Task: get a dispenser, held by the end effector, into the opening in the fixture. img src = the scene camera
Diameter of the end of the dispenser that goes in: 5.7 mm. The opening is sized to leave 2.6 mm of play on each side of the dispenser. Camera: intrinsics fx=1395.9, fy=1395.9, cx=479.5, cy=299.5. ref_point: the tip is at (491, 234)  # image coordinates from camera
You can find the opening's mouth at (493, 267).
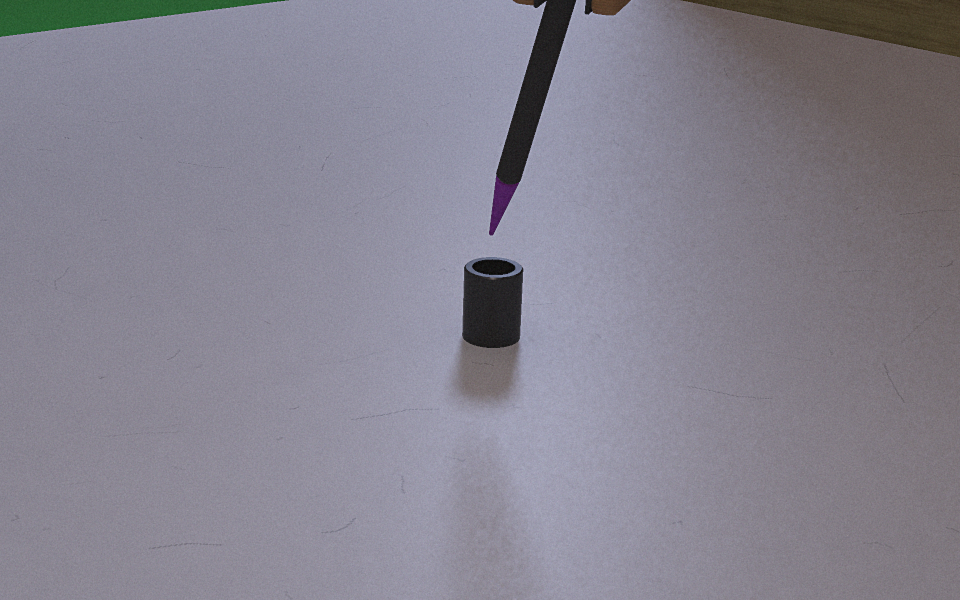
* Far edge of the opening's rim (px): (494, 259)
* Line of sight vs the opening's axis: 69 deg
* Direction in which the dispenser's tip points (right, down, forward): [-0.23, 0.75, 0.62]
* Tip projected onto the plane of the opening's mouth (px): (489, 271)

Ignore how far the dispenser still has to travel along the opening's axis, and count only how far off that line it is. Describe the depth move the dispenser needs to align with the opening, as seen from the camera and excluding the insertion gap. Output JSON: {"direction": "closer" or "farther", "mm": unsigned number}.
{"direction": "farther", "mm": 2.9}

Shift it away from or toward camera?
Away

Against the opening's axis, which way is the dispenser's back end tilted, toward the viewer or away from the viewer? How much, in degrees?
Toward, 17 deg

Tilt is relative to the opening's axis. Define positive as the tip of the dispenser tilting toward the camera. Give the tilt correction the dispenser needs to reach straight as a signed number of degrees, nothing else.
17
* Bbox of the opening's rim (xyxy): [472, 259, 515, 275]
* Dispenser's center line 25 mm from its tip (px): (516, 150)
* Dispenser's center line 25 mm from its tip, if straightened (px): (494, 134)

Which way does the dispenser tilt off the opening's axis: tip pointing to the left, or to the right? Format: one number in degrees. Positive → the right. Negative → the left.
-12

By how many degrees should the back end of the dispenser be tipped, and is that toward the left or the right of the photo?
12°, toward the left.
